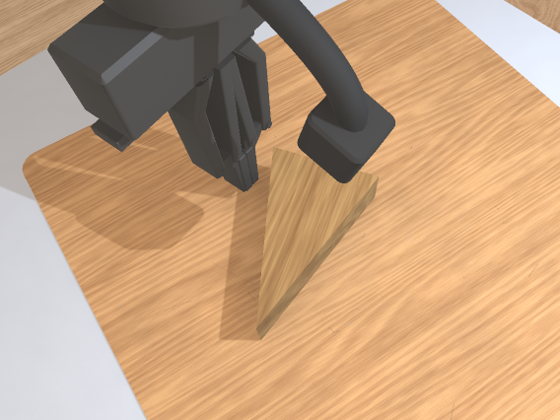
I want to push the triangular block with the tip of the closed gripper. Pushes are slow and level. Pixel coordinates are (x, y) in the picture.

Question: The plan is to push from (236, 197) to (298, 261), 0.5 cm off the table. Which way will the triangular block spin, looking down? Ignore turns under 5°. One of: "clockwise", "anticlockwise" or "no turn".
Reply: anticlockwise
